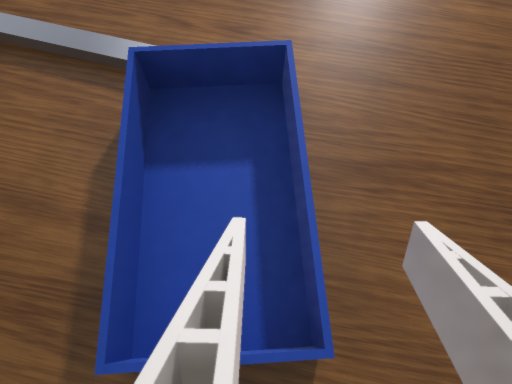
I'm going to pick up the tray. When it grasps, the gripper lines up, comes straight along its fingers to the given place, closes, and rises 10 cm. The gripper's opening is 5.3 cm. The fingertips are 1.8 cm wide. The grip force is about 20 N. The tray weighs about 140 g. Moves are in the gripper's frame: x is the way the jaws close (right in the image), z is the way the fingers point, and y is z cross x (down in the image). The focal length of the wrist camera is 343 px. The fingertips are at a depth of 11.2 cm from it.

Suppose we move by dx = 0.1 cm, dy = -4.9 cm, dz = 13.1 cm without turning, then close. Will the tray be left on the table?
Yes.

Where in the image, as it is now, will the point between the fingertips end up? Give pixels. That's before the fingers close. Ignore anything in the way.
(300, 45)

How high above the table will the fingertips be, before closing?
5.9 cm

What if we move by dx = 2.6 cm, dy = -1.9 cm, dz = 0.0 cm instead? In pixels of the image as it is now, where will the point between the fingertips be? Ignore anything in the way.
(421, 191)
